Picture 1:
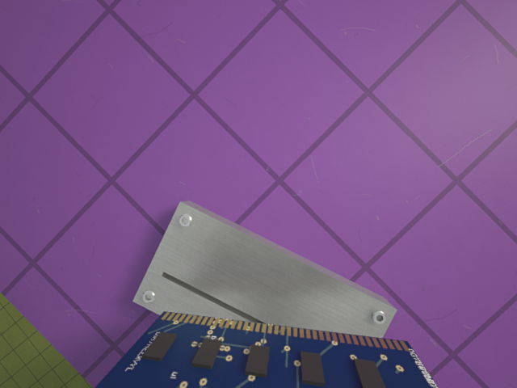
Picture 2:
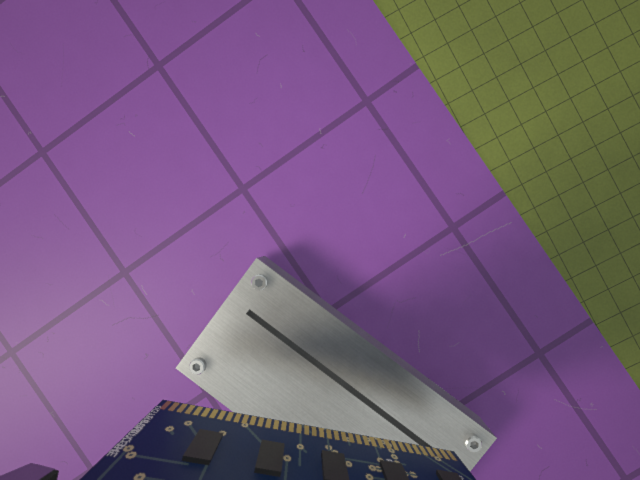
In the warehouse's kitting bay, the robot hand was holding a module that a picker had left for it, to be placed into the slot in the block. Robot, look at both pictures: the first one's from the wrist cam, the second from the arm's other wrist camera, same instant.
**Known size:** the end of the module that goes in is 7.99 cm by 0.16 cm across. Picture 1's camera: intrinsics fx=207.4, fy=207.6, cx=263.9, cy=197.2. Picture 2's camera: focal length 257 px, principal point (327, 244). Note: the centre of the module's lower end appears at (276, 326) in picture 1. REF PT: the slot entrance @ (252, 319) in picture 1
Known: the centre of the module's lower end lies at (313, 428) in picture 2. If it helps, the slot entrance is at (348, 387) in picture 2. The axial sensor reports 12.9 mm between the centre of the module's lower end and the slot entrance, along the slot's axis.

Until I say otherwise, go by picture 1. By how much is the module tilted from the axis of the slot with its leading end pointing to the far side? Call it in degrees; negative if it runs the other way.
-7
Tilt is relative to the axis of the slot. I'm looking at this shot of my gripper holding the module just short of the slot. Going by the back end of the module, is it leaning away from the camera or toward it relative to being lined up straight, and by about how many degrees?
Away from the camera, 7°
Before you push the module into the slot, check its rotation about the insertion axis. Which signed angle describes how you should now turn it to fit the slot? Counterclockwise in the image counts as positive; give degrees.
-24°
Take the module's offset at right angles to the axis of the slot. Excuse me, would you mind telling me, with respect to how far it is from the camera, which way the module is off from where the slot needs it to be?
Too near the camera
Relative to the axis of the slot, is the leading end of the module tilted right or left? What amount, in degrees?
5 degrees right
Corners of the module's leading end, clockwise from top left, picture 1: (168, 311), (400, 339), (400, 344), (169, 315)
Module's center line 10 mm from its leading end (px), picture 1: (274, 353)
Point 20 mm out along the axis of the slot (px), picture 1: (246, 360)
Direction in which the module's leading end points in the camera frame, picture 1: [0.13, -0.13, 0.98]
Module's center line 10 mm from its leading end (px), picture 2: (314, 457)
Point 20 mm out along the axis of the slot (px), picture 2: (352, 435)
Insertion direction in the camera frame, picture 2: [0.03, -0.02, 1.00]
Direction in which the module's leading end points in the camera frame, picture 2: [-0.08, 0.07, 0.99]
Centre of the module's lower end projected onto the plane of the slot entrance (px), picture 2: (316, 399)
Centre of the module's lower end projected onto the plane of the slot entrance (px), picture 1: (275, 305)
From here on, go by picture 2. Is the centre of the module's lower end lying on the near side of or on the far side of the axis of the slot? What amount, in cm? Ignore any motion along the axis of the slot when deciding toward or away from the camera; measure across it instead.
0.41 cm to the far side
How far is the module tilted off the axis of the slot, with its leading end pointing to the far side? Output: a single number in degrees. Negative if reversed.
5
